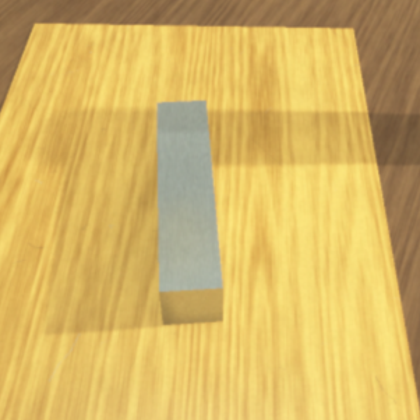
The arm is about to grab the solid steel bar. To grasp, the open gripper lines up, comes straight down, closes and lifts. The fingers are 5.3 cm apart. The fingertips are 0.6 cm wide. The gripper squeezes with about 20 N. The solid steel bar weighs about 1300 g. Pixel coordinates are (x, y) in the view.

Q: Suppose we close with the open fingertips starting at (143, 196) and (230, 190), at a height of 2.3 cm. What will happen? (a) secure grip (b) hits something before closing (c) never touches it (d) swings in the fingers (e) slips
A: a
